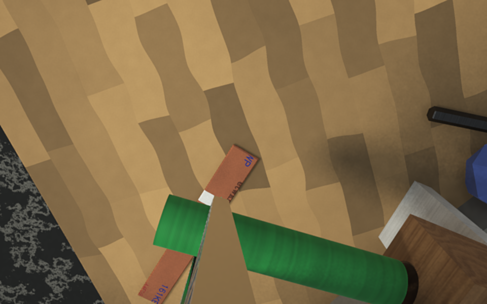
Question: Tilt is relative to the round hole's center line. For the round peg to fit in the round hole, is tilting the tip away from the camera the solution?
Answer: Yes
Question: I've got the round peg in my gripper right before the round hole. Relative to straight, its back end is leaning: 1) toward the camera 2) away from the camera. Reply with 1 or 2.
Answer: 2
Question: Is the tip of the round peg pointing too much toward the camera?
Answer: Yes
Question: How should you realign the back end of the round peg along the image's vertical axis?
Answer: Tilt it up
